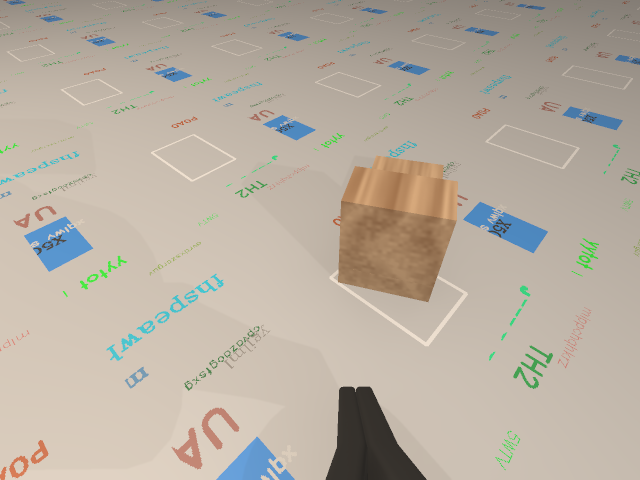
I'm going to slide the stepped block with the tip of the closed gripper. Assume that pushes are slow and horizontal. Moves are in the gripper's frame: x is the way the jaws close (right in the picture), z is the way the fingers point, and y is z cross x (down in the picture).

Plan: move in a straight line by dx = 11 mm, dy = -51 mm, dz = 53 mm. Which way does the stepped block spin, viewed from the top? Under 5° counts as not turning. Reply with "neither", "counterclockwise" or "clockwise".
clockwise

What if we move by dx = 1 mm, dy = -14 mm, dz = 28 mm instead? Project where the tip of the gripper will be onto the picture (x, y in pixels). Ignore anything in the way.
(351, 337)
